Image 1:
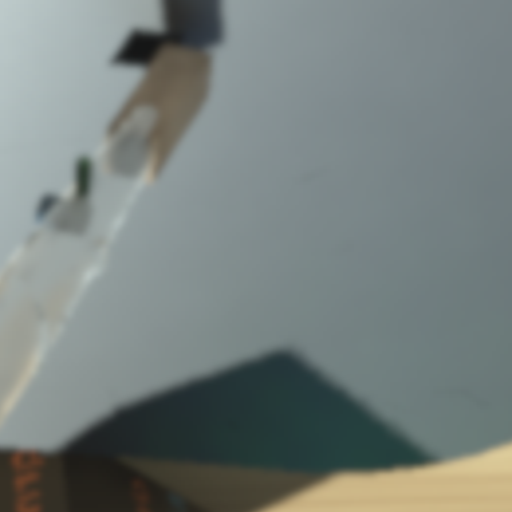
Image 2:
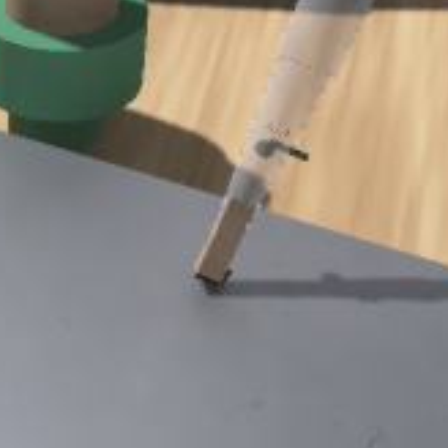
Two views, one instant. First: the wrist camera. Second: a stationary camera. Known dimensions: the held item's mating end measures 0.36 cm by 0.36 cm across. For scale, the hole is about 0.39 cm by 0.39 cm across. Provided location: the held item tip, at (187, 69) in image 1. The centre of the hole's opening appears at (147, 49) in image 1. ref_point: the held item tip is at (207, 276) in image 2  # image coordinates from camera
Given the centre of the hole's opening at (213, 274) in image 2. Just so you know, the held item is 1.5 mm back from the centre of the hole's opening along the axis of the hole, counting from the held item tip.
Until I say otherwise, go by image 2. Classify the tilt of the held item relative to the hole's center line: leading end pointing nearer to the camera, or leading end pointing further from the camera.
Nearer
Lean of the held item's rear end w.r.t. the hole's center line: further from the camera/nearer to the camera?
Further
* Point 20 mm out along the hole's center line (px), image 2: (226, 152)
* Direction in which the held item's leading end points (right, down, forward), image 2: [-0.38, 0.91, 0.18]
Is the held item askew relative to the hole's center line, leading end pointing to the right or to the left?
Left
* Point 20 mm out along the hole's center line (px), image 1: (177, 288)
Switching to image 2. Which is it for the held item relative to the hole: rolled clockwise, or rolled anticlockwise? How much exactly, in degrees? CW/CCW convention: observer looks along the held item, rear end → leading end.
Anticlockwise, 24°
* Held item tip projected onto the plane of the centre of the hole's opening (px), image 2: (206, 284)
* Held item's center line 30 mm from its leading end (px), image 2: (300, 75)
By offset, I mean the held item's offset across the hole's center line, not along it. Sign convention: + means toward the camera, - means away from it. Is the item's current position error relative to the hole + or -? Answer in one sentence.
The error is +.
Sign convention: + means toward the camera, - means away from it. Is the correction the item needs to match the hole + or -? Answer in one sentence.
The correction is -.
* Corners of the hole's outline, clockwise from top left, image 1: (134, 29), (184, 36), (159, 69), (110, 62)
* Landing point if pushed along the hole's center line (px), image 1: (185, 52)
